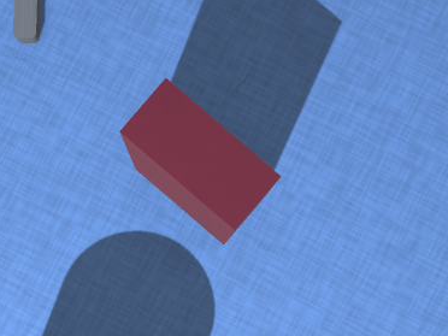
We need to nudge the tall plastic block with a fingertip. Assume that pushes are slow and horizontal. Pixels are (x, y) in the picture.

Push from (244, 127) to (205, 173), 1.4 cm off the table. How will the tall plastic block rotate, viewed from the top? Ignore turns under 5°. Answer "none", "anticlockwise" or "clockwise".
none
